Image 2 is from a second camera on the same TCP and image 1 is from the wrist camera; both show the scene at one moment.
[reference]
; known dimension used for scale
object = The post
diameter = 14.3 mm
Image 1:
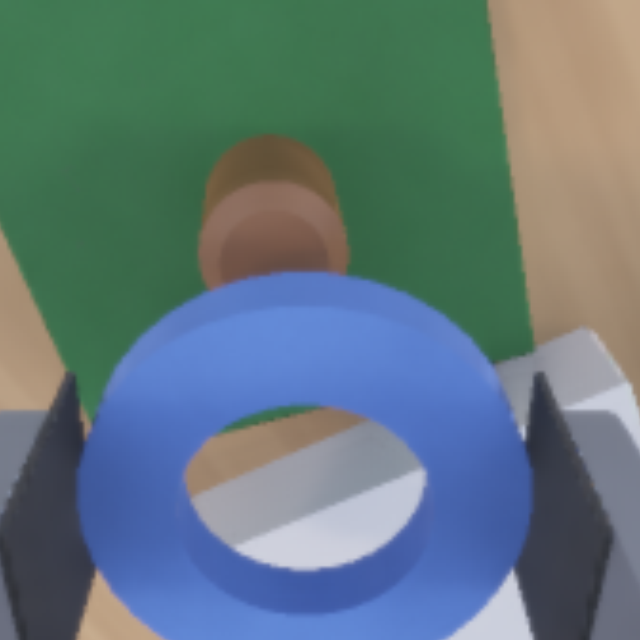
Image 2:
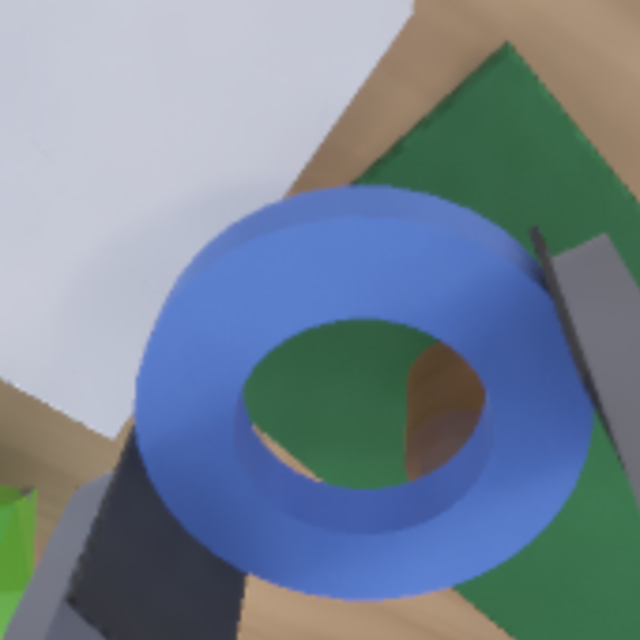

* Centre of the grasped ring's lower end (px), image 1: [305, 474]
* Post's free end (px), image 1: [274, 264]
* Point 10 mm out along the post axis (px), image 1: [277, 308]
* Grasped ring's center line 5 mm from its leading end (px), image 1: [305, 503]
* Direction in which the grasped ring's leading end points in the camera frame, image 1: [0.00, -0.58, 0.82]
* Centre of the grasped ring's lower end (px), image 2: [364, 392]
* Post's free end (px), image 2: [466, 471]
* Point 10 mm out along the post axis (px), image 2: [470, 530]
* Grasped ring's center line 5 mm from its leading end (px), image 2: [364, 421]
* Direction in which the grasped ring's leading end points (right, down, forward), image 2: [0.00, -0.58, 0.82]
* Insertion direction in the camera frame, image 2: [0.04, -0.60, 0.80]
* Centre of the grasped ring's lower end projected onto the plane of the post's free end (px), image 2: [368, 354]
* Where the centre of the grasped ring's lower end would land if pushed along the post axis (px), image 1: [301, 435]
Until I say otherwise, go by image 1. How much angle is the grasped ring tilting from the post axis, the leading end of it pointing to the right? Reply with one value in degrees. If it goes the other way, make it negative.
3
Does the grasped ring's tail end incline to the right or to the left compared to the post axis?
Left
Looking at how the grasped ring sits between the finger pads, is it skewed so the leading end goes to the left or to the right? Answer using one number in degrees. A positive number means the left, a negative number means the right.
0
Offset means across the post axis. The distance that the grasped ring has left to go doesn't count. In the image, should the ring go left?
Yes
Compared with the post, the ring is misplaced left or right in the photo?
Right
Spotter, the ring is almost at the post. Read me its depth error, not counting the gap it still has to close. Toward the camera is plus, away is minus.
-19 mm
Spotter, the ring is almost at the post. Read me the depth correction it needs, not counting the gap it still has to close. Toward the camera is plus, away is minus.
+19 mm
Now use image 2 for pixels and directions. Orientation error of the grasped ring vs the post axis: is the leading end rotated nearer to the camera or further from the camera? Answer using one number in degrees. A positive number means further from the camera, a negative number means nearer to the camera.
1
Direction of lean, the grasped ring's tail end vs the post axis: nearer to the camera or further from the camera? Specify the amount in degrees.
Nearer, 1 deg
